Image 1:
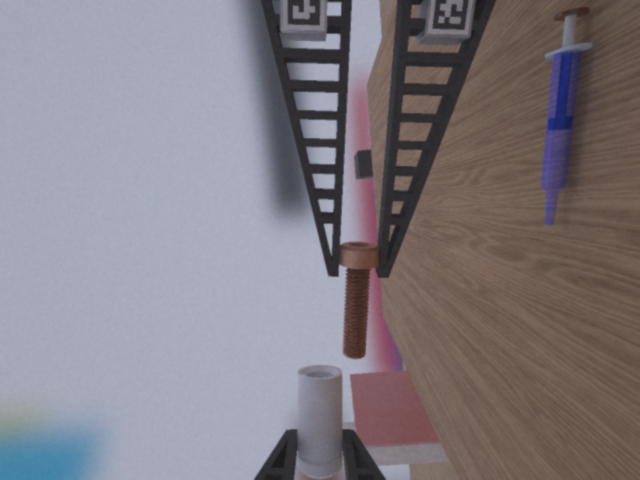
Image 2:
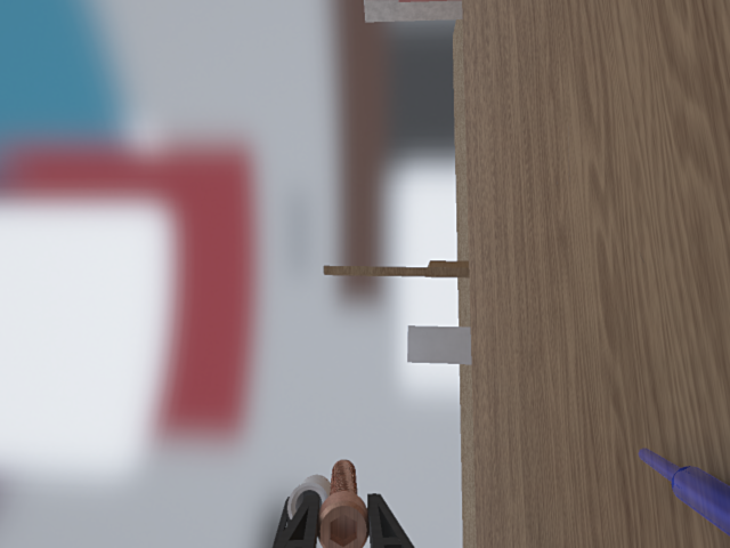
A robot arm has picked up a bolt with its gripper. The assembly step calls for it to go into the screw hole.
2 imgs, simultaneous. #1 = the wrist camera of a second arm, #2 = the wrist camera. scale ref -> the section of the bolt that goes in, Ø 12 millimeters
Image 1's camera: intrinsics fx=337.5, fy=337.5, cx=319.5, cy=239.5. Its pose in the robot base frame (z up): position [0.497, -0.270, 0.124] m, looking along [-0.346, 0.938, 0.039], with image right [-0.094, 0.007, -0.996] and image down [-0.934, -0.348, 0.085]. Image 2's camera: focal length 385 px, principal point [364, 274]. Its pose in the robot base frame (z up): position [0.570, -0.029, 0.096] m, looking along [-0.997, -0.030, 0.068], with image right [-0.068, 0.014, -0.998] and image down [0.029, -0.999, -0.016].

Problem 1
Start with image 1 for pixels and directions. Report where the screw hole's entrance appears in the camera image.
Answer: [320, 371]
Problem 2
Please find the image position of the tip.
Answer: [354, 353]
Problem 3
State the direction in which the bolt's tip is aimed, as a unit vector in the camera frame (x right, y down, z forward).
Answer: [-0.03, 0.98, 0.19]
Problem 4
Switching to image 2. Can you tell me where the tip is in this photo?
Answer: [343, 471]
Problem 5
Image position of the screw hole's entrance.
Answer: [308, 505]
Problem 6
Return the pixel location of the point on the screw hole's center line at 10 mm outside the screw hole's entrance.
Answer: [306, 509]
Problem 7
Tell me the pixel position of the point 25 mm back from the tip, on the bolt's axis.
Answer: [343, 493]
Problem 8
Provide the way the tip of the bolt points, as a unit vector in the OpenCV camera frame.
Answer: [-0.05, 0.13, 0.99]
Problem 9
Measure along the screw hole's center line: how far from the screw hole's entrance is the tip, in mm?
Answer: 4.0 mm
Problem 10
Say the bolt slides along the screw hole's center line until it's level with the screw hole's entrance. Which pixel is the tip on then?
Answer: [343, 470]
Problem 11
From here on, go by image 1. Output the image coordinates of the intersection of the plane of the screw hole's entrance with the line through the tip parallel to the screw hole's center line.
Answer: [354, 361]
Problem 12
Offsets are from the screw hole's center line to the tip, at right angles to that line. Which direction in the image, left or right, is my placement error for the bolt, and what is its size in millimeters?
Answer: Right, 16.2 mm
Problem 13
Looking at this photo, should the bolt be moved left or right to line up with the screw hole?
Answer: It should be moved left.
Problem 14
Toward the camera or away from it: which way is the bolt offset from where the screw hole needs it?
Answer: Away
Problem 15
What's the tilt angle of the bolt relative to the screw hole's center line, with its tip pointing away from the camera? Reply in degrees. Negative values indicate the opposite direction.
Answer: 14.8
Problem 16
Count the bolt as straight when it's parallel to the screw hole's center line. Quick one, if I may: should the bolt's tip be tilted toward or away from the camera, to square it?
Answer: Toward
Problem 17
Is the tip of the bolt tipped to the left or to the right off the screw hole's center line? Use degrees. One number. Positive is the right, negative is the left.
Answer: -2.3
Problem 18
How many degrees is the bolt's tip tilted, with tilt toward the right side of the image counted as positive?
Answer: -2.3°
